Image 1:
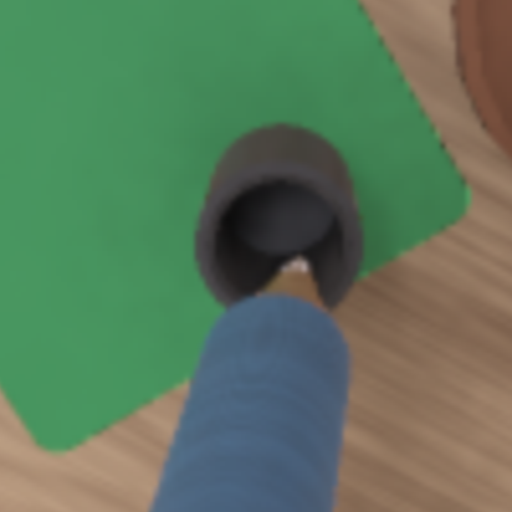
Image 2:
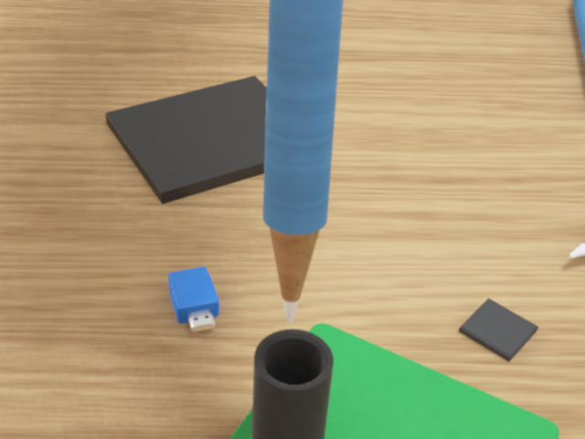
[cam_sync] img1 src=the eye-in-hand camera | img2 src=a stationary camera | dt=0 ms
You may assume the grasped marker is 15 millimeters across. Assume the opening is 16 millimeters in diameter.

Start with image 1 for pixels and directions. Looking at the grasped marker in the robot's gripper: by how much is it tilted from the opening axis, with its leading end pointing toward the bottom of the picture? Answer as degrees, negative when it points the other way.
-8

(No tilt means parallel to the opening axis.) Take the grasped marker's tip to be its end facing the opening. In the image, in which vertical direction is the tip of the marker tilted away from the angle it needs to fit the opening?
Up

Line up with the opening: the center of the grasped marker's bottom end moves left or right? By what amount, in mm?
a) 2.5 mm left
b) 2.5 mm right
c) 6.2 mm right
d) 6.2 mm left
a

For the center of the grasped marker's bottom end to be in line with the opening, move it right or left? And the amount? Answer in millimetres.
2.5 mm left

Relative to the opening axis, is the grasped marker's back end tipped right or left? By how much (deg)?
5 deg left

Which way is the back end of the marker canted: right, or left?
It's canted left.
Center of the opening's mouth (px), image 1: [279, 245]
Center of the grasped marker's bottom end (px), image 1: [299, 265]
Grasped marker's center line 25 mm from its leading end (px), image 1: [280, 346]
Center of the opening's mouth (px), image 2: [293, 358]
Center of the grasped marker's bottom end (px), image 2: [289, 321]
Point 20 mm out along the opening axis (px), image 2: [297, 305]
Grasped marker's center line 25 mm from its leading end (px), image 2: [294, 235]
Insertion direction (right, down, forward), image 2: [-0.05, 0.76, 0.65]
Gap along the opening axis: 16.1 mm
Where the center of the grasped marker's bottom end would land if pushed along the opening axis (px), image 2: [286, 363]
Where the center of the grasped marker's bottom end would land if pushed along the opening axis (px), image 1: [299, 240]
